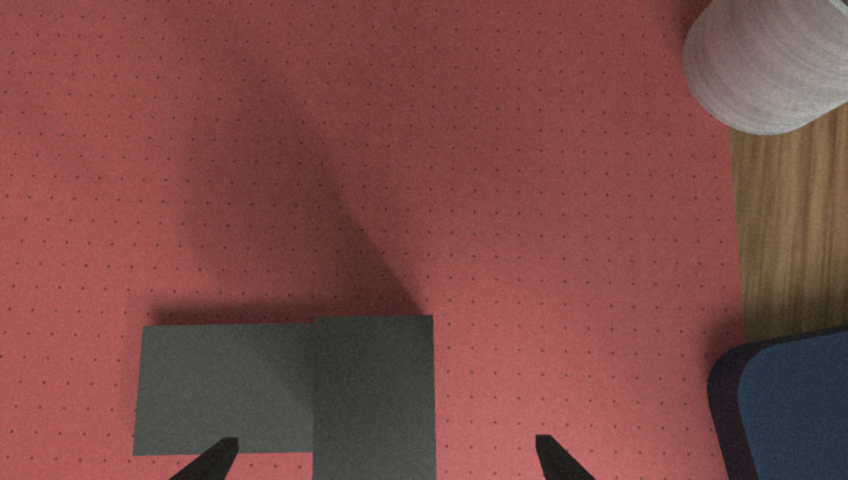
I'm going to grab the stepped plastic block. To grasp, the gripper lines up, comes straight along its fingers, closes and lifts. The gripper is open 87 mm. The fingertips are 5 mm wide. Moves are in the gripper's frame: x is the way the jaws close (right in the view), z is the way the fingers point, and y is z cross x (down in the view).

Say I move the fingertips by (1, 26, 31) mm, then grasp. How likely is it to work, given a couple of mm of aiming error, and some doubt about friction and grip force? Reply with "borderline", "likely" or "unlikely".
borderline

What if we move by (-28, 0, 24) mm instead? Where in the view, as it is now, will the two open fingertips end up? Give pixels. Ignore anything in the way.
(179, 406) and (436, 403)

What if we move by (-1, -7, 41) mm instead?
(273, 365) and (508, 363)
